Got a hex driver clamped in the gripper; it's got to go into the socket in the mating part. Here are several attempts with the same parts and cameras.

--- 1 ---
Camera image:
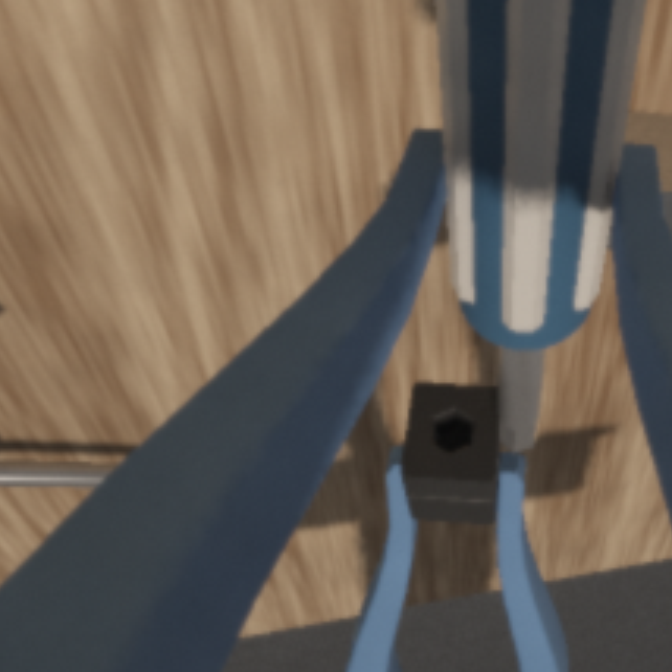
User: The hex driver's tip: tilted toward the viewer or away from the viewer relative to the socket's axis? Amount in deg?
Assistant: 1° toward

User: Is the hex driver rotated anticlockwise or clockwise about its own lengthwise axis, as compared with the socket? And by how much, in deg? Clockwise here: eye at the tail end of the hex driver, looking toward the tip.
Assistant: 7° clockwise

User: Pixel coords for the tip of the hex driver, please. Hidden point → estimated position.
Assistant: [517, 435]

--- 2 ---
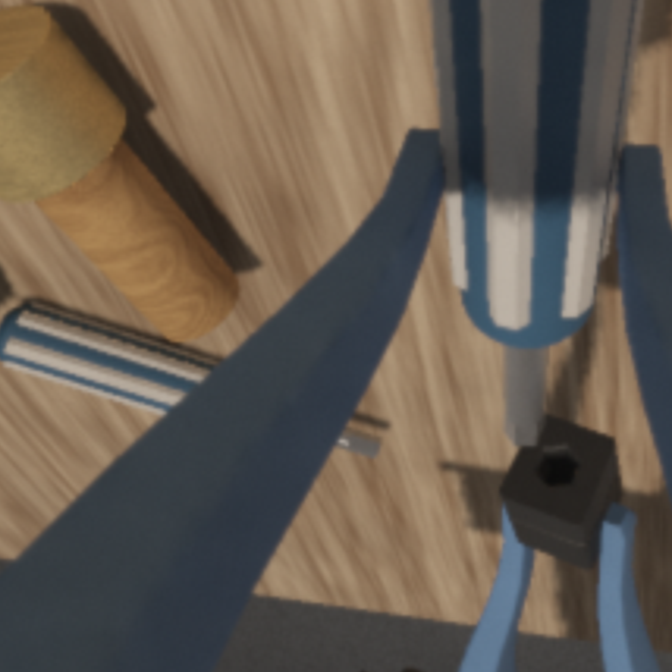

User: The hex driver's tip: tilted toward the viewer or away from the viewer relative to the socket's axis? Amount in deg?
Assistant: 5° away

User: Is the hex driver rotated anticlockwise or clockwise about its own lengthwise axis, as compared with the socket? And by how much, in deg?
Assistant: 0°

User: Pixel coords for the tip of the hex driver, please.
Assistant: [523, 430]
